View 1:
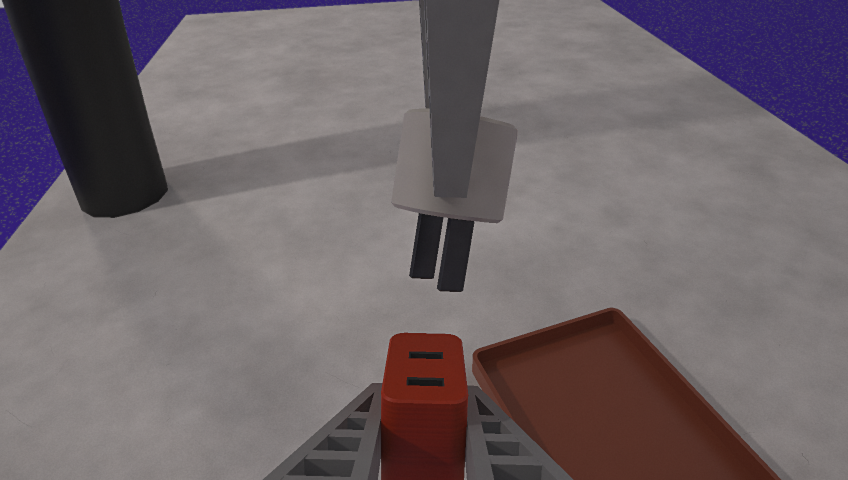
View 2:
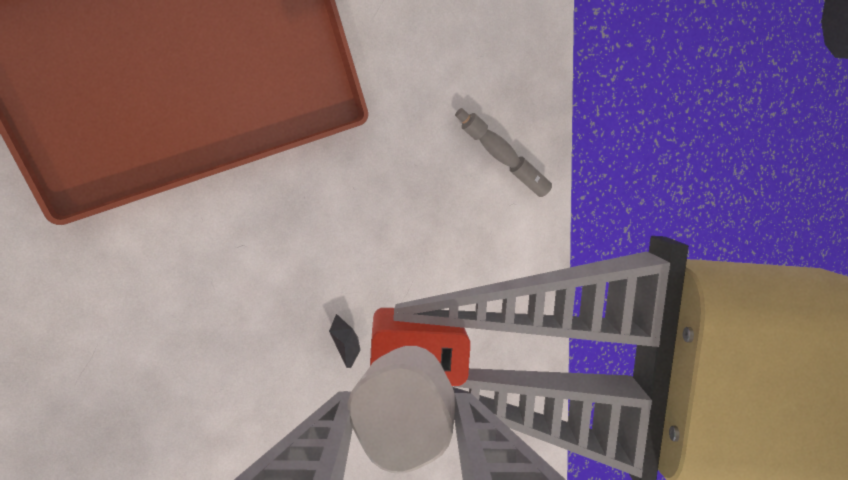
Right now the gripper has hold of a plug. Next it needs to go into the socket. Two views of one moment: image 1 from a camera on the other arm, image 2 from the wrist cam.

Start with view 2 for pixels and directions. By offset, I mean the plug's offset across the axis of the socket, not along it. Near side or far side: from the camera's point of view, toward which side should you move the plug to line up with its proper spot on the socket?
Far side
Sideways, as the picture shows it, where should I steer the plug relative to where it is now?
Further right
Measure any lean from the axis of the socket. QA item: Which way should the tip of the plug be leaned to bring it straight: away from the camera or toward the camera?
The tip should be leaned 9.4° toward the camera.
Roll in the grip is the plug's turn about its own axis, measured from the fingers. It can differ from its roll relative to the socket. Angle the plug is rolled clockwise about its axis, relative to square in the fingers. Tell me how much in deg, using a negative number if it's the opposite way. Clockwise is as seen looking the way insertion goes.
-28.8
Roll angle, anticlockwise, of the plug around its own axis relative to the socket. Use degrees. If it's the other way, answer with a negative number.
+31.2
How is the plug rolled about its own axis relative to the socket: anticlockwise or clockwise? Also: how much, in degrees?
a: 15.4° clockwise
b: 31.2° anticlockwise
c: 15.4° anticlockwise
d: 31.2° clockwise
b
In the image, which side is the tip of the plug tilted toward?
Right
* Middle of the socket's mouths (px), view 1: (425, 367)
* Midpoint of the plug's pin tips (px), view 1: (434, 284)
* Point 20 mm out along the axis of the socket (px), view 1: (427, 288)
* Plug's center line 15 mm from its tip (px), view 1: (444, 222)
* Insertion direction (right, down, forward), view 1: [-0.02, 0.96, 0.27]
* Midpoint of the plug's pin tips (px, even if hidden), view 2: (416, 376)
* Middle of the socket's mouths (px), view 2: (427, 358)
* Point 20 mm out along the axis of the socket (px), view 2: (432, 383)
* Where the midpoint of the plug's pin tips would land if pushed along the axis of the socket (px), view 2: (413, 353)
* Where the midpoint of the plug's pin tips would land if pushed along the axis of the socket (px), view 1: (432, 358)
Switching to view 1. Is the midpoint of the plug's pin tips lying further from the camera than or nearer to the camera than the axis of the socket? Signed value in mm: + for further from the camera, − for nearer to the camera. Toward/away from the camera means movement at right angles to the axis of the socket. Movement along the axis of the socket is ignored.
+4.9
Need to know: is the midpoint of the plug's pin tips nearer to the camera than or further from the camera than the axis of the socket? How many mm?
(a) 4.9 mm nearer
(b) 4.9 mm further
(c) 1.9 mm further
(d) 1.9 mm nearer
b
